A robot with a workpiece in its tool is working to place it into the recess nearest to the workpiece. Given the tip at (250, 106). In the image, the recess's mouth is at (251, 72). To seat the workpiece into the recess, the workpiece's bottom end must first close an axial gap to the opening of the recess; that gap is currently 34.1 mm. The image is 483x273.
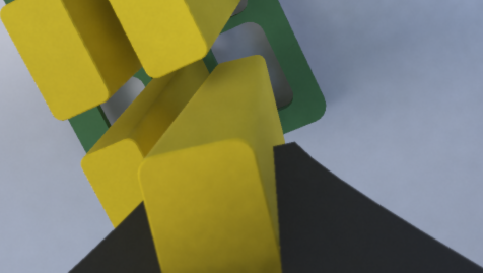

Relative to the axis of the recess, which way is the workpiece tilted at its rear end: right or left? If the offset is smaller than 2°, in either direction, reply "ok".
ok

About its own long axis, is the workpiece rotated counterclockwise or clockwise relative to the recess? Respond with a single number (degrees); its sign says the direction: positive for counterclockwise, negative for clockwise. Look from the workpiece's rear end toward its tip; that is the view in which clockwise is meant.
-11

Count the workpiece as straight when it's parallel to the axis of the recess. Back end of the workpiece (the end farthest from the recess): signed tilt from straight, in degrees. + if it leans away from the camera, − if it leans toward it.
-8°

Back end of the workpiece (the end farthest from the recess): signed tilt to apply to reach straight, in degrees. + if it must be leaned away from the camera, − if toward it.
8°

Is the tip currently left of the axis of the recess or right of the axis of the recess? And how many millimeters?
right, 1.9 mm

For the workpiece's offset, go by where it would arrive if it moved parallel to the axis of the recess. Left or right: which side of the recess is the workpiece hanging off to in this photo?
right

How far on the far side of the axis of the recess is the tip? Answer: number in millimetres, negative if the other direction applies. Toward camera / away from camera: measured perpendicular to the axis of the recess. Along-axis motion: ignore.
0.2
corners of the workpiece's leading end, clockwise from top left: (213, 64), (263, 52), (286, 147), (236, 158)
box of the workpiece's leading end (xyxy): [213, 52, 286, 158]
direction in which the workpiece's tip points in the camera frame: [0.10, -0.06, 0.99]
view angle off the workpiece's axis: 13°
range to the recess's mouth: 18.5 cm
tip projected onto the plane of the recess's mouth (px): (256, 73)
